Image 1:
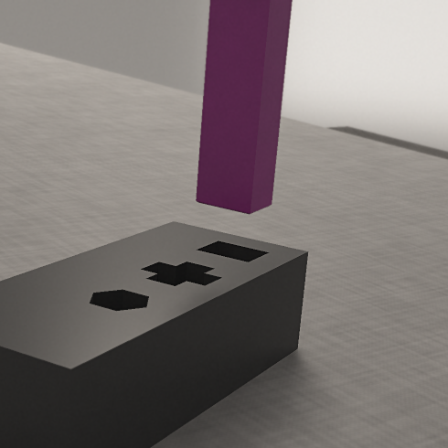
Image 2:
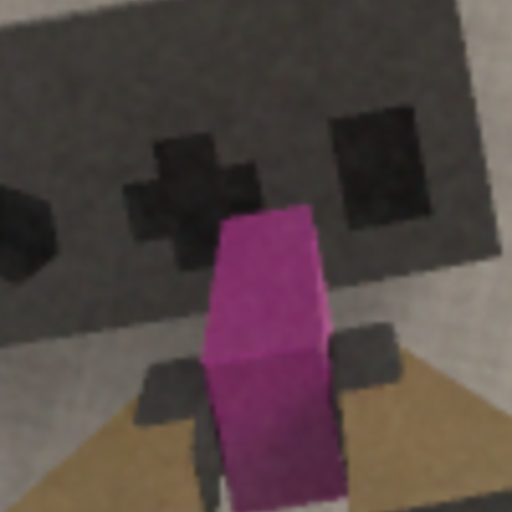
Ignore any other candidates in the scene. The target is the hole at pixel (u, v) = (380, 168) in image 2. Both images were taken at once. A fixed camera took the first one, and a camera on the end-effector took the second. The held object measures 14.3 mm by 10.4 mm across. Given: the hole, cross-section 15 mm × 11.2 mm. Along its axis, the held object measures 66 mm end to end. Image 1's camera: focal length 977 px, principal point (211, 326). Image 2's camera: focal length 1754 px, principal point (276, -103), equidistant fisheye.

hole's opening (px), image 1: (232, 251)
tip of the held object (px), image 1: (233, 204)
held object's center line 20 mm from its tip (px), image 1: (241, 117)
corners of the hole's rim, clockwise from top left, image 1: (196, 249), (218, 240), (269, 252), (248, 262)
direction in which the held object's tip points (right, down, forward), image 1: [-0.08, 0.92, 0.38]
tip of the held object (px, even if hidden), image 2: (277, 268)
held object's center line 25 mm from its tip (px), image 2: (277, 317)
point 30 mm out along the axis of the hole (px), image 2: (400, 203)
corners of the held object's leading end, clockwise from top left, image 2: (227, 222), (306, 207), (326, 314), (248, 328)
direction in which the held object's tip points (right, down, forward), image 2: [0.00, 0.00, 1.00]
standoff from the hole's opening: 16.2 mm
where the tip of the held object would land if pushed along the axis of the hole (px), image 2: (275, 244)
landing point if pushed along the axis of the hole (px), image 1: (228, 271)
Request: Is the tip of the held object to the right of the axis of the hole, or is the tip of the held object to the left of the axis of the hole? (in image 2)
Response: left
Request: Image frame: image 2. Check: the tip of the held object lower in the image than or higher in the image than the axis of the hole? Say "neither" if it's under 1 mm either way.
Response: lower
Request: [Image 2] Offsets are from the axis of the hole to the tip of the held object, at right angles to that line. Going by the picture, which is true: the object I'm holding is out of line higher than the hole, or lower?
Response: lower
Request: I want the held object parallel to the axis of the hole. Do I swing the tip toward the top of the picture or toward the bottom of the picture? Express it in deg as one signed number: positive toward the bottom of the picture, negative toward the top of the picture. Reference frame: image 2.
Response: 1
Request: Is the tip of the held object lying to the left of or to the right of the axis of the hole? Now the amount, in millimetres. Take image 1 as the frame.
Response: 0.7 mm left
